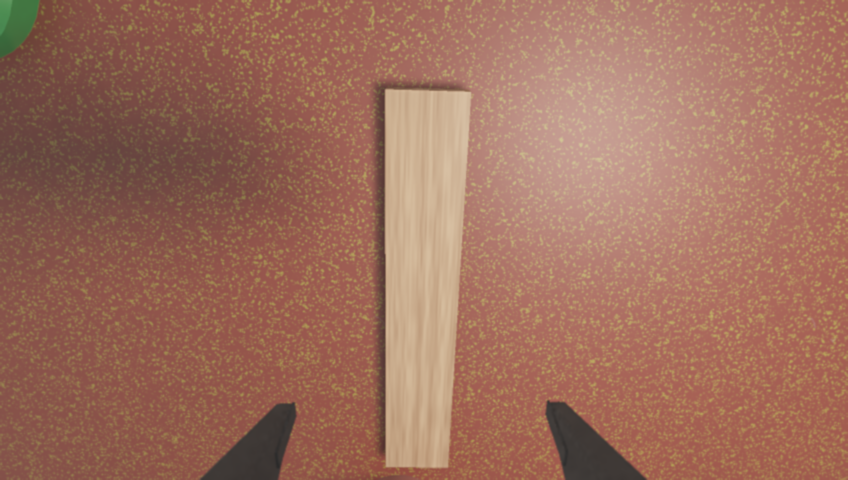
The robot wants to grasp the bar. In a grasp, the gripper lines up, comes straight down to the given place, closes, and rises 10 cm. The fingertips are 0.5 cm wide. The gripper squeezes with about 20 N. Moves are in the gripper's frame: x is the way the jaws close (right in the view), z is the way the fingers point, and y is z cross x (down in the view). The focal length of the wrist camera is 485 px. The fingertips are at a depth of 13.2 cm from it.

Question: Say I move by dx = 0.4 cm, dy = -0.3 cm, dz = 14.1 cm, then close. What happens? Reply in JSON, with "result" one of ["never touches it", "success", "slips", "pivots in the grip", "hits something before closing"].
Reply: {"result": "never touches it"}
